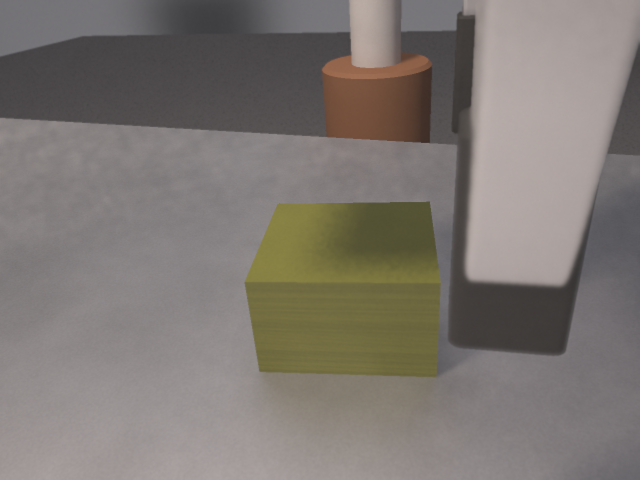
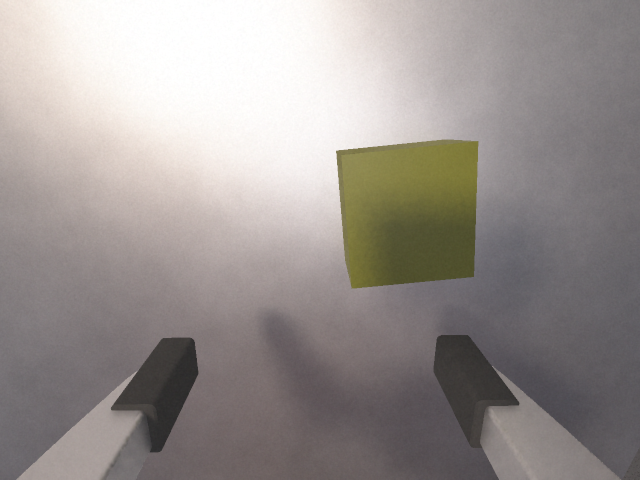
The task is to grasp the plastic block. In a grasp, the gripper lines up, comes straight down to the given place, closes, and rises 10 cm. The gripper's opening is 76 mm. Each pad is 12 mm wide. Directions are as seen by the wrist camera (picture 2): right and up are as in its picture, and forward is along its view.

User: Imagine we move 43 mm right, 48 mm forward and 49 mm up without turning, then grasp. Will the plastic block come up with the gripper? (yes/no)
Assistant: yes
